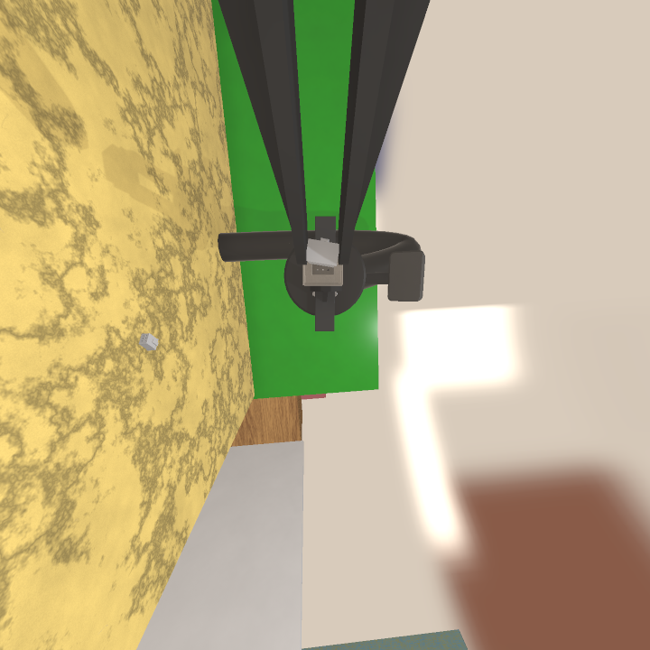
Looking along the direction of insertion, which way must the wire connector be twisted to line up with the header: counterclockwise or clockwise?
counterclockwise
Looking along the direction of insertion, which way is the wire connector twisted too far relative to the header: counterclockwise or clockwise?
clockwise
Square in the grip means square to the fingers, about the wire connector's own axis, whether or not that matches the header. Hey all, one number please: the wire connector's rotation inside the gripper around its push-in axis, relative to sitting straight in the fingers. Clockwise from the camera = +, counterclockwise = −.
9.1°
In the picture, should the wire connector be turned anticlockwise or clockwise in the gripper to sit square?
anticlockwise
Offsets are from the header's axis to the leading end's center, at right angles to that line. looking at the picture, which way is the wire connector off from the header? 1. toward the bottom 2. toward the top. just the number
2
